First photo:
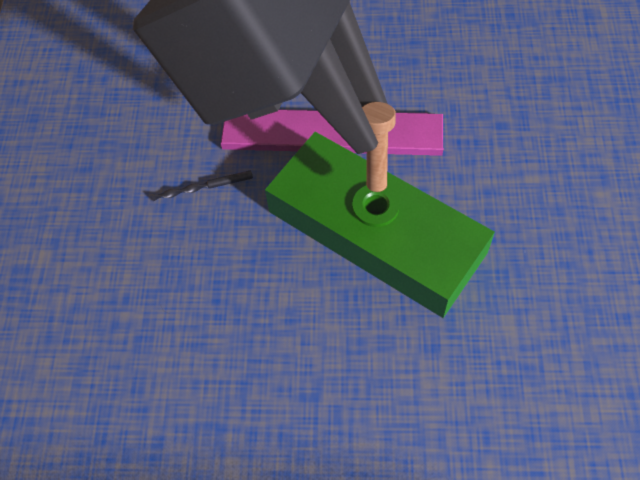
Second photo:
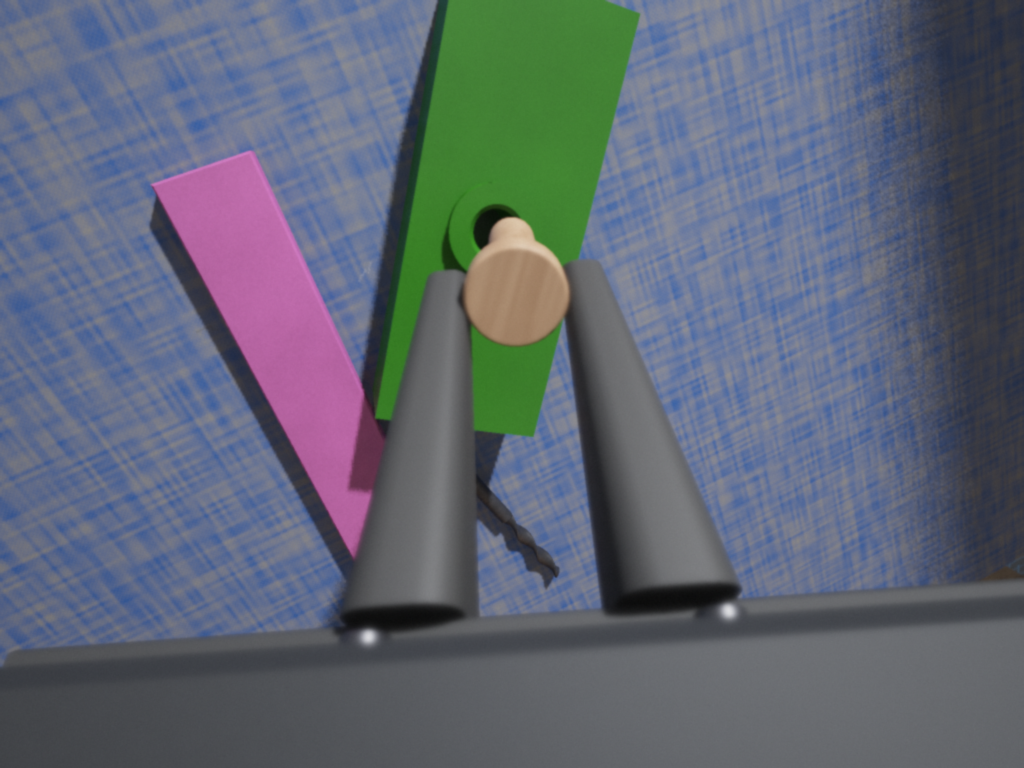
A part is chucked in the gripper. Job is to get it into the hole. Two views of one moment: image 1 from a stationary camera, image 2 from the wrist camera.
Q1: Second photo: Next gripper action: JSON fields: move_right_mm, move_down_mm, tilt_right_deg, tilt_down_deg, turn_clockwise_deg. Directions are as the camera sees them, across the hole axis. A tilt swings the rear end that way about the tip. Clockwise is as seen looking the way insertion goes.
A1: {"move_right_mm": 0.3, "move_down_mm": -0.2, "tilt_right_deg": 13, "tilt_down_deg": -6, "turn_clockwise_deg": 0}

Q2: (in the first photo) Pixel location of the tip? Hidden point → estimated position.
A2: (376, 186)

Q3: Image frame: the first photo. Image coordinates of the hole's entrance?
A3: (376, 203)

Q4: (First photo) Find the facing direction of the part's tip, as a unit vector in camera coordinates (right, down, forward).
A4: [0.05, 0.67, 0.74]

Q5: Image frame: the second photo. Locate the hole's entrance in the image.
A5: (497, 233)

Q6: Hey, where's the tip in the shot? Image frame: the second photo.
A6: (511, 239)

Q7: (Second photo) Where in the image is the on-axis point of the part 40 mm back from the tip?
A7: (514, 282)

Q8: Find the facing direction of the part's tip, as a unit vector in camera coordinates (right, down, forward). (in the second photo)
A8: [-0.02, -0.42, 0.91]

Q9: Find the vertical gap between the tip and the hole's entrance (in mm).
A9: 17 mm

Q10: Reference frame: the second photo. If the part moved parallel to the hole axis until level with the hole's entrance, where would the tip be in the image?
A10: (495, 233)

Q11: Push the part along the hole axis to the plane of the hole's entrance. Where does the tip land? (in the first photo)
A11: (376, 202)
